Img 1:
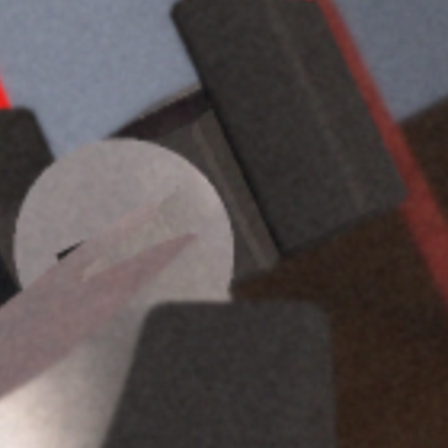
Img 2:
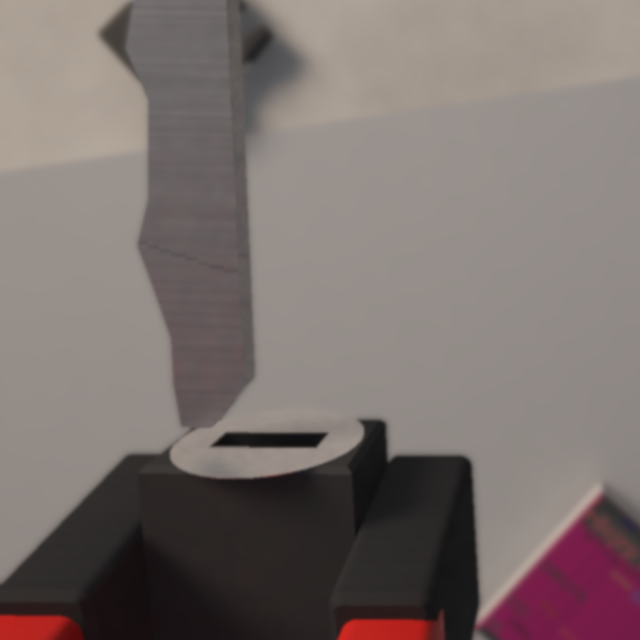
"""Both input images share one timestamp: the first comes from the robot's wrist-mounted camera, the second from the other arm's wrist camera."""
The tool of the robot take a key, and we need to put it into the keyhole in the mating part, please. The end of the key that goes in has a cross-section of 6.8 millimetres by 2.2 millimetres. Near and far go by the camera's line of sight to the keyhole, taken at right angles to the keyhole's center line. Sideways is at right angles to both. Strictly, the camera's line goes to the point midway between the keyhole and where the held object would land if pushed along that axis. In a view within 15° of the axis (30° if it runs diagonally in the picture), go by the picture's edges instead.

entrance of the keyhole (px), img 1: [123, 249]
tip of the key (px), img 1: [174, 209]
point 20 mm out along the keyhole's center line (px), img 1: [24, 348]
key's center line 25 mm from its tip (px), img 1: [33, 331]
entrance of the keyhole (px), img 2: [270, 440]
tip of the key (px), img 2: [202, 421]
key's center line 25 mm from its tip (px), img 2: [182, 46]
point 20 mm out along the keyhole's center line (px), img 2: [249, 151]
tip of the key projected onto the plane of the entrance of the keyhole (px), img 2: [204, 445]
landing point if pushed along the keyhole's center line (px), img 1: [180, 203]

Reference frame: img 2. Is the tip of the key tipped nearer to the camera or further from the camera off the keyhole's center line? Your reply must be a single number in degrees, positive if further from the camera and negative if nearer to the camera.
+2

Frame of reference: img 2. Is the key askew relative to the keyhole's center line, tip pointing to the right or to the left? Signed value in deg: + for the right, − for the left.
-1

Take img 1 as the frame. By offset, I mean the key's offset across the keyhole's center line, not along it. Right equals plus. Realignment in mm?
-3.3 mm
